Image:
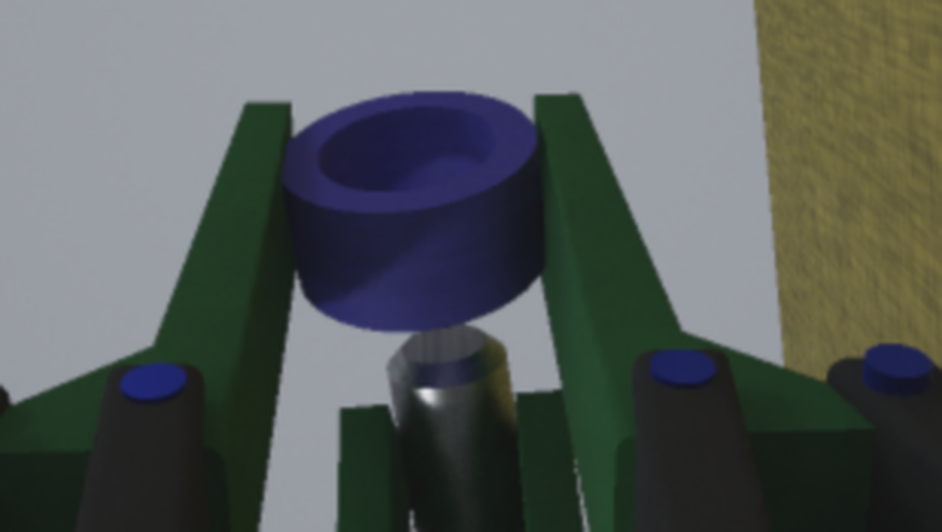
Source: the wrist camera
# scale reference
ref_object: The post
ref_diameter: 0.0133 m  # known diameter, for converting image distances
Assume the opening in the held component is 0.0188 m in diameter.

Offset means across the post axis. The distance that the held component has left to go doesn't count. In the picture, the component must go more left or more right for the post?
More right

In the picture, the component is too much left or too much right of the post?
Too much left

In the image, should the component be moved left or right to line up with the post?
Right

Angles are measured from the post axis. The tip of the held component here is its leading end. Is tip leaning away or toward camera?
away
